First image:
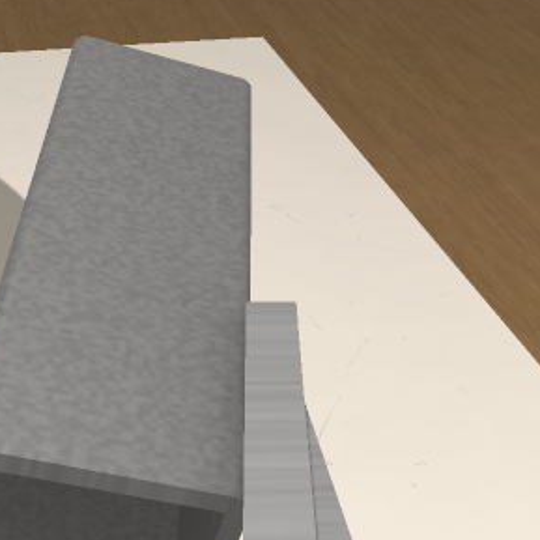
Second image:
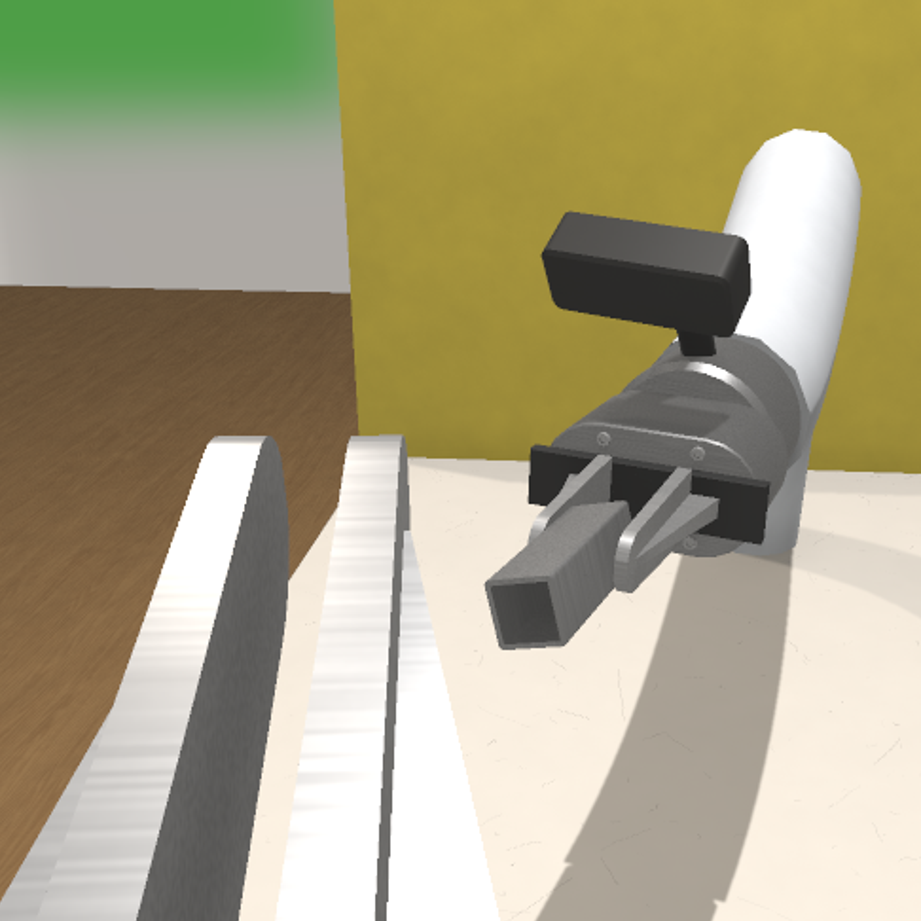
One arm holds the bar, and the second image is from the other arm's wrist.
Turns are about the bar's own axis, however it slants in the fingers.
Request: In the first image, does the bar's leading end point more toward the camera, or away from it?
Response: away

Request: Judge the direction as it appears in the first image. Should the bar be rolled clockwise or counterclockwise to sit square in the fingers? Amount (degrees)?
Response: counterclockwise, 16 degrees

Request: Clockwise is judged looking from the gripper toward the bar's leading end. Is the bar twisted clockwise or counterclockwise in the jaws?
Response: clockwise
